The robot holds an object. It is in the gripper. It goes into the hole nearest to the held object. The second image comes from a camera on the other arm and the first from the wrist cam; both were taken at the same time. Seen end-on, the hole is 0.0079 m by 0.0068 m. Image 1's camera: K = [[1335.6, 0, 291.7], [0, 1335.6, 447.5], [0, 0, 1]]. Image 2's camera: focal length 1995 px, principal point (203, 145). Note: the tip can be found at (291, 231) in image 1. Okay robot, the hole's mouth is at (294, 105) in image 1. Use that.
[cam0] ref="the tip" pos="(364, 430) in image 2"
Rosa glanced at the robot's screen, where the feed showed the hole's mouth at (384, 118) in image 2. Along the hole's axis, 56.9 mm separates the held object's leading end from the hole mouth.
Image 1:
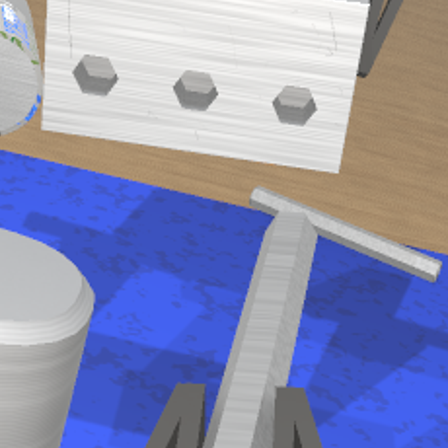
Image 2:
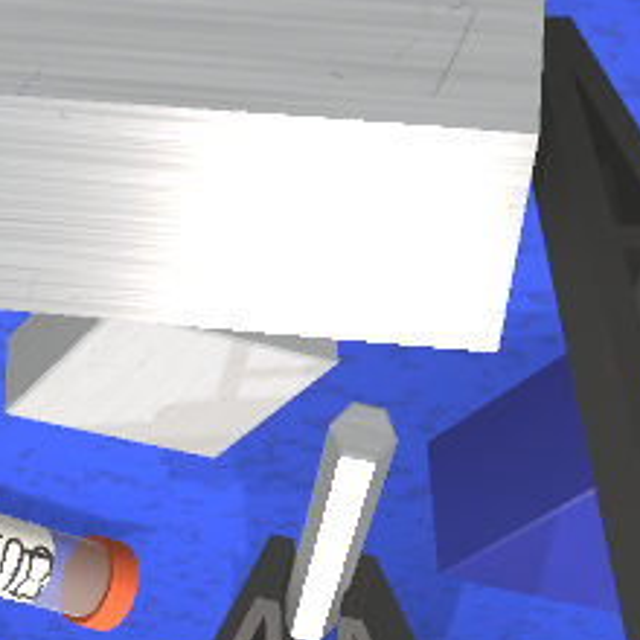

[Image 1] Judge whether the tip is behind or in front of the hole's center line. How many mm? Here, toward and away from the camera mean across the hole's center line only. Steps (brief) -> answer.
Image 1: tip at (291, 231), hole at (294, 105)
Image 2: tip at (364, 430), hole at (384, 118)
Let g be the gap along the axis, d the offset away from image 1's camera, and s the offset to the right in image 1
s ≈ 0.2 mm
In image 1 it looks 16.5 mm out along the axis: 0.36 g + 0.93 d = 16.5
In image 2 it looks 31.8 mm out along the axis: 0.5 g - 0.86 d + 0.13 s = 31.8
Solving: g = 56.5 mm, d = -4.1 mm
=> in front, 4.1 mm

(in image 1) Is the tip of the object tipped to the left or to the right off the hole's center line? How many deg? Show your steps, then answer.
Tip at (291, 231)
50 mm back along its center line: (243, 425)
If it were straight, that would be at (284, 445)
The difference has a component of 41.7 px to the left
At about 9.58 px/mm, that's 41.7 / 9.58 = 4.4 mm
Its rear end leans asin(4.4 / 50) = 5° that way, so its tip points to the right
=> right, 5°

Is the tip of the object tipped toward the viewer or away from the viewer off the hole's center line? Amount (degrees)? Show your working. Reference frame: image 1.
If it were straight, the object would be seen about 26° from end-on
It's seen about 24° from end-on
Its rear end leans 26 - 24 = 2° toward the viewer, so its tip points away from the viewer
=> away, 2°

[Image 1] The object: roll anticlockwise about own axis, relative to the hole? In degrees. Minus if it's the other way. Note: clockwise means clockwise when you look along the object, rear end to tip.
7
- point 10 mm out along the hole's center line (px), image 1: (293, 128)
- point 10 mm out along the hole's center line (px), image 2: (380, 178)
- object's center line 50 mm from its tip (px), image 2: (319, 584)
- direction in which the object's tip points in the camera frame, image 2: [0.04, -0.50, -0.86]
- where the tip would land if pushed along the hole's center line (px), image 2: (376, 165)
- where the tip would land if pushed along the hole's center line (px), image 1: (296, 82)

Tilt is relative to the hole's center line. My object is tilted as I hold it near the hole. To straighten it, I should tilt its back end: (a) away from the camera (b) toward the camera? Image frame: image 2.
a

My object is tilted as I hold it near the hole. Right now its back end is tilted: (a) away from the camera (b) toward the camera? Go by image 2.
b

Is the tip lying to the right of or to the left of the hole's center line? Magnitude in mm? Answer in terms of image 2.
left, 0.4 mm

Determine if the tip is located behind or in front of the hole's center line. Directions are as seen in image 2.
in front

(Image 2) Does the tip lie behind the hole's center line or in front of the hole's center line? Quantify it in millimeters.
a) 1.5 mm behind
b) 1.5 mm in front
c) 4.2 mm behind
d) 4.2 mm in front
d
